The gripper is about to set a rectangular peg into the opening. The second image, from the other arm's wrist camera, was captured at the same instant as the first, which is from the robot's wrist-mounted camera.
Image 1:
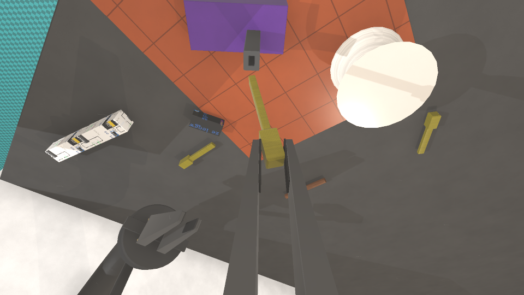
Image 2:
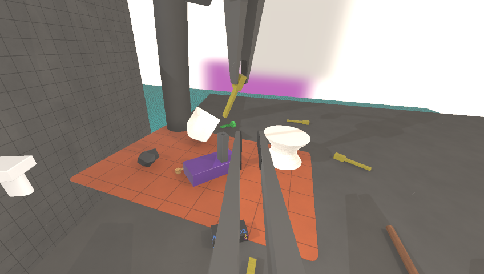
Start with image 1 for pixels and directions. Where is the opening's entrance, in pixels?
(251, 61)
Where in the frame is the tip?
(251, 79)
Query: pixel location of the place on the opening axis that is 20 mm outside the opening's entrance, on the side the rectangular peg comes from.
(250, 71)
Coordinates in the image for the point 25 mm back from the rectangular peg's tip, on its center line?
(258, 103)
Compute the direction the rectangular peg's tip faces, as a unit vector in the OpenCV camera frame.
[-0.22, -0.83, 0.51]
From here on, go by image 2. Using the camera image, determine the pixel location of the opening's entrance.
(223, 134)
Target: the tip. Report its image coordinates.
(224, 116)
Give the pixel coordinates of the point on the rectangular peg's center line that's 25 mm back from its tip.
(229, 103)
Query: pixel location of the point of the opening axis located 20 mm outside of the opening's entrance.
(223, 123)
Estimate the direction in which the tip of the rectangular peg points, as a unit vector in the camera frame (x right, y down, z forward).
[-0.40, 0.78, 0.47]
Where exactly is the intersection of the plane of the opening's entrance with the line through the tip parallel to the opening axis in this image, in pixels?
(224, 134)
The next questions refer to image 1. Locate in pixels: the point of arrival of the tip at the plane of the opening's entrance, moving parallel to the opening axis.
(253, 61)
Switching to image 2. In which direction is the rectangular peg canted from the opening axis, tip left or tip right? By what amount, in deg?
19 degrees left
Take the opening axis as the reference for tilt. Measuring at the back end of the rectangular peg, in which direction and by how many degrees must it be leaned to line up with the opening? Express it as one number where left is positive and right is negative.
+19°
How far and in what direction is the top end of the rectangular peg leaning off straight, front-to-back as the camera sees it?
6° toward the camera
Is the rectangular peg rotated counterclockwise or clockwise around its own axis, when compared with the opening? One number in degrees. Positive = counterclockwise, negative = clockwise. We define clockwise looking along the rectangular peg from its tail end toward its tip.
3
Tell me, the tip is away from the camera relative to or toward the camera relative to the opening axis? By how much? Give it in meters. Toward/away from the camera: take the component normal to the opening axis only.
0.0004 m away
